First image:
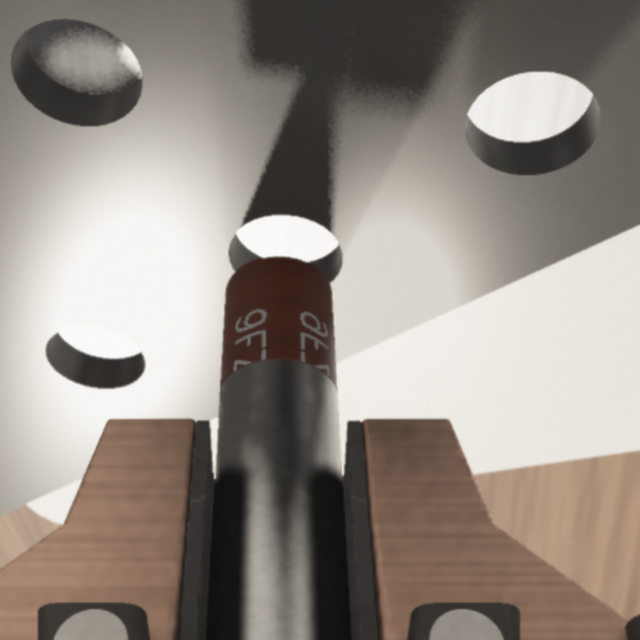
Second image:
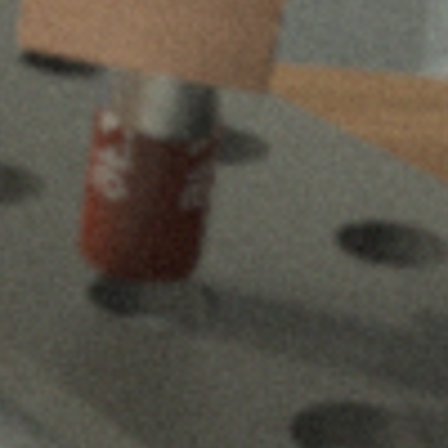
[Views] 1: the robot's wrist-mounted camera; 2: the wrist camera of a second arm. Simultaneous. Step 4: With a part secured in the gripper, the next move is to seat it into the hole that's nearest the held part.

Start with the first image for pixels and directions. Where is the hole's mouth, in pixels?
(285, 257)

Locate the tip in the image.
(278, 292)

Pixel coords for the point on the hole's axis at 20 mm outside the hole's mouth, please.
(268, 426)

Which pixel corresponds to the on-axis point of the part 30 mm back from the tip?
(278, 564)

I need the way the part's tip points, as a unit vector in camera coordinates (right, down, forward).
[0.00, -0.64, 0.77]

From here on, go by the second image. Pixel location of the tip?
(138, 256)

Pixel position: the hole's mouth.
(153, 296)

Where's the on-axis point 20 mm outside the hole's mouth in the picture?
(171, 70)

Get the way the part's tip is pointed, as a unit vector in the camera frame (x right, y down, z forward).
[-0.21, 0.79, 0.57]

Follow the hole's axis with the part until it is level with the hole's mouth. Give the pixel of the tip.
(135, 292)

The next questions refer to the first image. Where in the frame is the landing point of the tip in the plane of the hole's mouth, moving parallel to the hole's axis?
(281, 268)

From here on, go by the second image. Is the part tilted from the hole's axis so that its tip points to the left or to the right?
left

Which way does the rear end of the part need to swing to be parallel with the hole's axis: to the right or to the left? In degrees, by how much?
left, 4°

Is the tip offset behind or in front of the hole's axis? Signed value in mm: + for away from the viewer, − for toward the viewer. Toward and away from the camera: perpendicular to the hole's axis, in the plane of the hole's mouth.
0.5

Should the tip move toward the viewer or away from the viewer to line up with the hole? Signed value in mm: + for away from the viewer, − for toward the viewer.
-0.5

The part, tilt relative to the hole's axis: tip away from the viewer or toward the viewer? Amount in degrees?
away, 5°

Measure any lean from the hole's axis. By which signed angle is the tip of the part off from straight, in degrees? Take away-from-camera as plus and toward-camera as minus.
+5°

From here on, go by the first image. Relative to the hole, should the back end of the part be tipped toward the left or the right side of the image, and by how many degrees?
Toward the left side, 4 degrees

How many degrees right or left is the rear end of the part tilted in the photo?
4° right.
